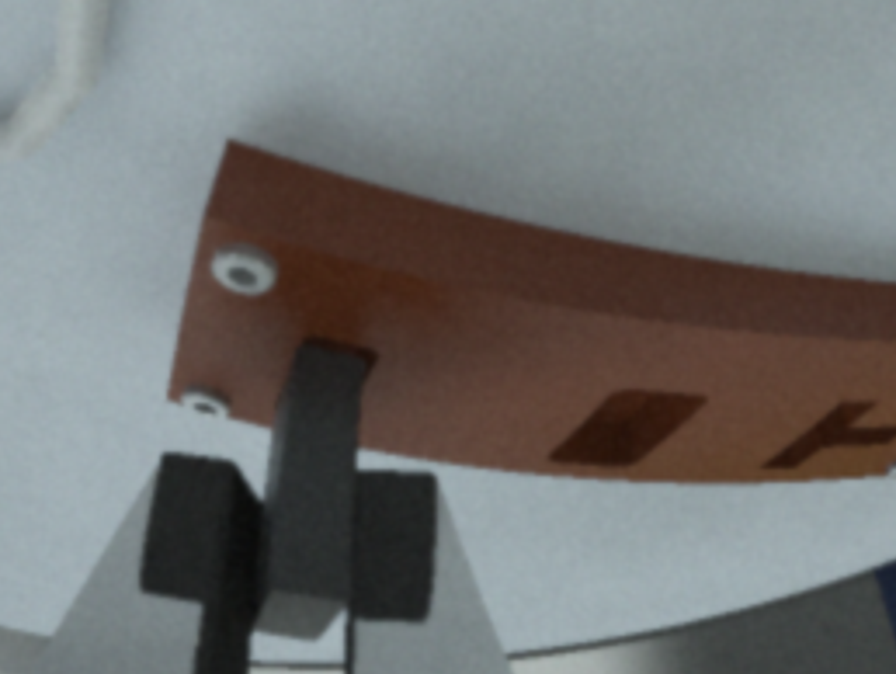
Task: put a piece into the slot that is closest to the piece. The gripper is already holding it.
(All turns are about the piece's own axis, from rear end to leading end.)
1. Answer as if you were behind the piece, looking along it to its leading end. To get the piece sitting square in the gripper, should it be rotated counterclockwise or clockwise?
Counterclockwise
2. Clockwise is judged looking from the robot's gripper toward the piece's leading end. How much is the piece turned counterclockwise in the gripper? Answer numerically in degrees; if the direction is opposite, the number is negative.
-20
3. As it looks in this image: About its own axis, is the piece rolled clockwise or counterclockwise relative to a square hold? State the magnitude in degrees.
Clockwise, 20°
